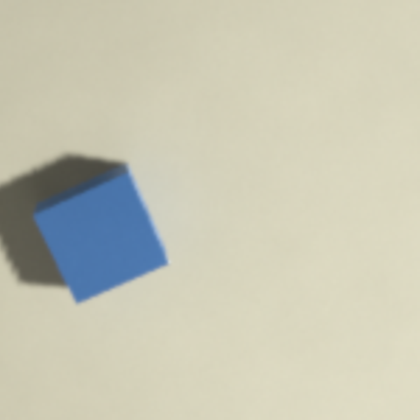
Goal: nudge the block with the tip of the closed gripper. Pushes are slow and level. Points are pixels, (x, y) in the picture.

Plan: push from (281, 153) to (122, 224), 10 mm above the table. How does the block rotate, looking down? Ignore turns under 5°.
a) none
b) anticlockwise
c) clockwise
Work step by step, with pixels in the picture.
In the picture, it goes mostly left.
The center of mass is at (102, 233).
The push's line passes through the center of mass.
Pushing left, through the center of mass, slides it with almost no turn.
Answer: a
